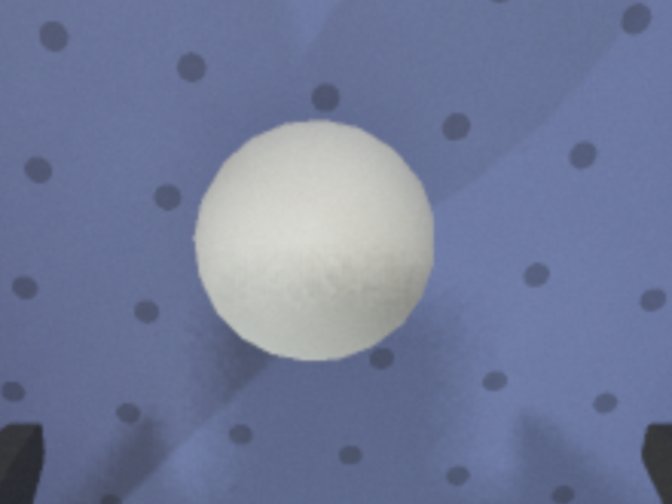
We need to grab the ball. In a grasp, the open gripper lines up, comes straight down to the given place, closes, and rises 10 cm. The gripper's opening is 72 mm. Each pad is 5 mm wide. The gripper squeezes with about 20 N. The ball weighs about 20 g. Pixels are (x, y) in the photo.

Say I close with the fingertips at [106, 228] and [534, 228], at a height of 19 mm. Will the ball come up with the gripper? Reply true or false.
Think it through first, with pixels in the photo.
Way in: clear.
The fingers overlap it by 21 mm from their tips.
Width at the pads: 39 mm
Once gripped, the pads press on it head-on.
Weight: about 20 g
Center of mass: [314, 242], 2 mm horizontally from the middle of where it's gripped
The pads can hold that.
Answer: true
